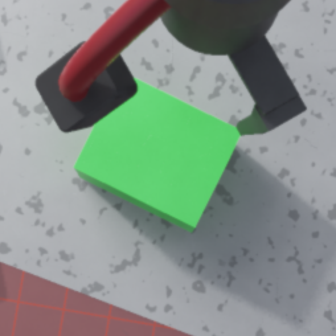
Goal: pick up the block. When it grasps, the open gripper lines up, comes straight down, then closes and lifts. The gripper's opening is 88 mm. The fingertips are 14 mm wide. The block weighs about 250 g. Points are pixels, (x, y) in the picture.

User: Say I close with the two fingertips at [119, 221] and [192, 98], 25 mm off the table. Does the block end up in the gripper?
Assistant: Yes.
